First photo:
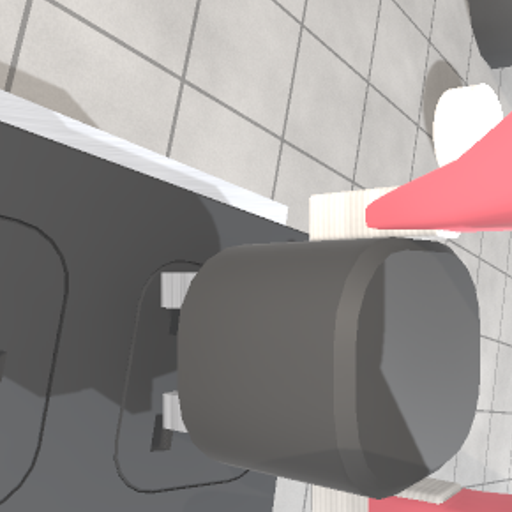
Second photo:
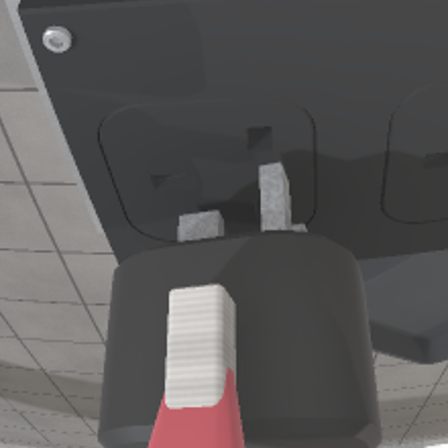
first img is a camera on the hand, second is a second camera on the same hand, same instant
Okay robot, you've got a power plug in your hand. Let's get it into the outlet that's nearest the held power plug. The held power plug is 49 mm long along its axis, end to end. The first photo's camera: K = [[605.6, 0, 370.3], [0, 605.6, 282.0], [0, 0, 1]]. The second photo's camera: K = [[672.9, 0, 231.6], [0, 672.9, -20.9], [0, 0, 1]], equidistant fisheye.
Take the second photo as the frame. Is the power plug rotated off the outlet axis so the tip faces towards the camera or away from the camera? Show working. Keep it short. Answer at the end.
If it were straight, the power plug would be seen about 56° from end-on
It's seen about 58° from end-on
Its back end leans 58 - 56 = 2° away from the camera, so its tip points towards the camera
Final answer: towards
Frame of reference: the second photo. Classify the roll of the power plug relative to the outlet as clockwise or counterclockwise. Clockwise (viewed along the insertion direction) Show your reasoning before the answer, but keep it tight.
Across its tip, its midline runs from [182, 218] to [296, 201]
Matched to the outlet, that would run from [180, 213] to [297, 207]
So it's rolled about 10° counterclockwise
Final answer: counterclockwise
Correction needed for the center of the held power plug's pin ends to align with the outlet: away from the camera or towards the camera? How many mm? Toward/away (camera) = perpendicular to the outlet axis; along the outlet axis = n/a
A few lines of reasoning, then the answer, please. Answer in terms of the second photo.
The second photo: tip at [238, 210], outlet at [213, 179]
The first photo: tip at [209, 344], outlet at [209, 376]
Let g be the gap along the axis, d the offset away from the second photo's camera, and s the offset to the right in the second photo
s ≈ 4.9 mm
In the second photo it looks 6.1 mm out along the axis: 0.8 g + 0.6 d - 0.01 s = 6.1
In the first photo it looks -6.1 mm across the axis (down is positive): -1.0 d - 0.01 s = -6.1
Solving: g = 3.1 mm, d = 6.1 mm
Final answer: 6.1 mm towards
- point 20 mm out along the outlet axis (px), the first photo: [282, 389]
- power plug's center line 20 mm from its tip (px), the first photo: [285, 350]
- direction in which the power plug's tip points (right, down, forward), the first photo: [-0.84, 0.00, 0.55]
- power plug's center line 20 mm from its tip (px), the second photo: [240, 303]
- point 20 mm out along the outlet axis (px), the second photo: [212, 270]
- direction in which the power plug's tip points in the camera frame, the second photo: [-0.01, -0.62, 0.79]
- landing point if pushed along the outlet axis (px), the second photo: [238, 198]
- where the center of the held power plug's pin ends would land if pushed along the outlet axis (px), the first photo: [198, 343]
